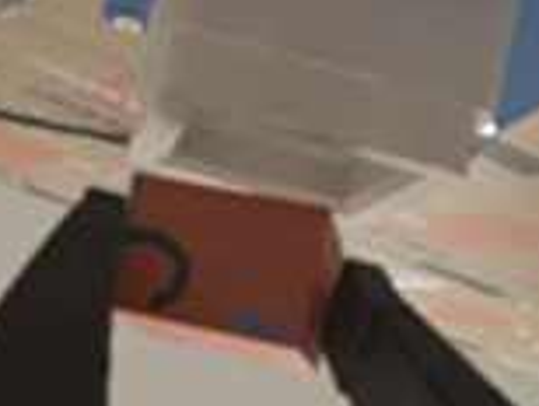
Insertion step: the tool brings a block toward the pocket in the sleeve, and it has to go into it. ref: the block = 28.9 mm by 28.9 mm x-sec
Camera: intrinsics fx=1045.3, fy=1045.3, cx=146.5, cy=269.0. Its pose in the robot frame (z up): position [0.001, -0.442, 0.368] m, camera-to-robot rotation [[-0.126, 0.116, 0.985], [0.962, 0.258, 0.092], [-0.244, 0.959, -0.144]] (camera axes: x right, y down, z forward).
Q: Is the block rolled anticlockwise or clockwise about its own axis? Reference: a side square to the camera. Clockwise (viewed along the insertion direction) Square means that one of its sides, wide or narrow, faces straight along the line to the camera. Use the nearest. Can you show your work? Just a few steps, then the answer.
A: Across its leading end, its midline runs from (156, 197) to (338, 231)
Square to the camera, that would run from (154, 192) to (338, 236)
So it's rolled about 12° anticlockwise
Final answer: anticlockwise

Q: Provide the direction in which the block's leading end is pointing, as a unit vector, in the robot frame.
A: [0.00, 0.00, -1.00]

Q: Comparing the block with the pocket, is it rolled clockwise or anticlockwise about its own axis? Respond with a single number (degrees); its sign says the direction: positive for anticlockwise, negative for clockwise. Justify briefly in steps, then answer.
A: Across its leading end, its midline runs from (156, 197) to (338, 231)
Matched to the pocket, that would run from (155, 189) to (334, 238)
So it's rolled about 22° anticlockwise
Final answer: 22

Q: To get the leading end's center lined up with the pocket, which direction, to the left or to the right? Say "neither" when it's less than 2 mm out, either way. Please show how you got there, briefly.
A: Leading end at (245, 214), pocket at (277, 169)
Gap along the axis ≈ 9.4 mm
Pushed straight in, it lands at (259, 156)
Its miss has a component of 20.2 px to the left
Scale that way ≈ 6.41 px/mm
Offset = 20.2 / 6.41 = 3.2 mm
Final answer: right

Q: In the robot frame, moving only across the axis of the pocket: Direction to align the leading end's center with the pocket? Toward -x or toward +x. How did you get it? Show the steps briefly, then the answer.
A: Move to the right ≈ 3.2 mm, along [-0.18, 0.98, 0.00]
Move away from the viewer ≈ 4.7 mm, along [0.98, 0.18, 0.00]
x: 3.2 × -0.18 + 4.7 × 0.98 = 4.0 mm
Final answer: +x

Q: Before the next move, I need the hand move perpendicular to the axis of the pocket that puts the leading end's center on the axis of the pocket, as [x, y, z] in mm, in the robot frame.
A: [4.0, 4.0, 0.0]

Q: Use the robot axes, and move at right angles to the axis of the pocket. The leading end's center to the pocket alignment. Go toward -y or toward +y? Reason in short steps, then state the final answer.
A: Move to the right ≈ 3.2 mm, along [-0.18, 0.98, 0.00]
Move away from the viewer ≈ 4.7 mm, along [0.98, 0.18, 0.00]
y: 3.2 × 0.98 + 4.7 × 0.18 = 4.0 mm
Final answer: +y

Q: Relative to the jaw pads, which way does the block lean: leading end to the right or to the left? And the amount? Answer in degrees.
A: 0°

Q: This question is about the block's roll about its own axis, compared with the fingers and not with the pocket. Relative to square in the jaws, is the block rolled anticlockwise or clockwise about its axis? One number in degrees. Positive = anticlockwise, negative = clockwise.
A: 22

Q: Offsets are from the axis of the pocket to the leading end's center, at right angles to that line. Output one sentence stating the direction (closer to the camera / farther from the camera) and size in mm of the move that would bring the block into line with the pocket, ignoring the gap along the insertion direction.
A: Move it 4.7 mm farther from the camera.

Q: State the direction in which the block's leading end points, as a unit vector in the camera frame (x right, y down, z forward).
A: [0.24, -0.96, 0.14]
